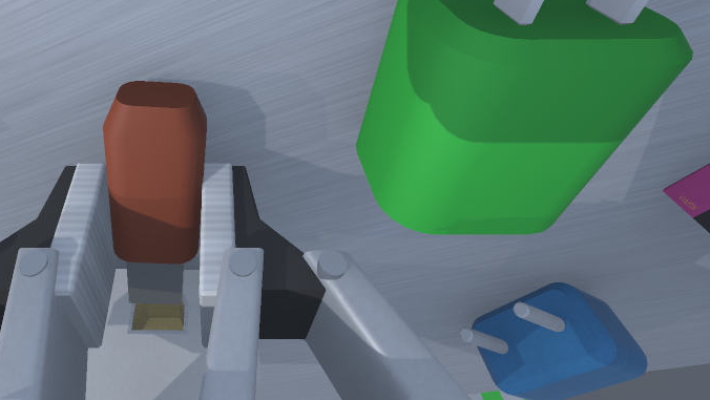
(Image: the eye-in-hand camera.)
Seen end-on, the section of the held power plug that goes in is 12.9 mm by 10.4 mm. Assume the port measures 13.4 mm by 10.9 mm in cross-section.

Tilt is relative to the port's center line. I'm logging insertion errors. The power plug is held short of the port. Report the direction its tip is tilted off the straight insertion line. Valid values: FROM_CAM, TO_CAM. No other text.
TO_CAM

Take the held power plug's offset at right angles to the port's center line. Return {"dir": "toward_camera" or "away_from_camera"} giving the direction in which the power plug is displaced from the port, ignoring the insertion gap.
{"dir": "away_from_camera"}

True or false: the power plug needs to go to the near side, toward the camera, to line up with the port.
True

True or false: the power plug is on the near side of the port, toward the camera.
False

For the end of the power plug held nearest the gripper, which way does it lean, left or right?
right

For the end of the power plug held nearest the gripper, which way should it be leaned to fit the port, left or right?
left
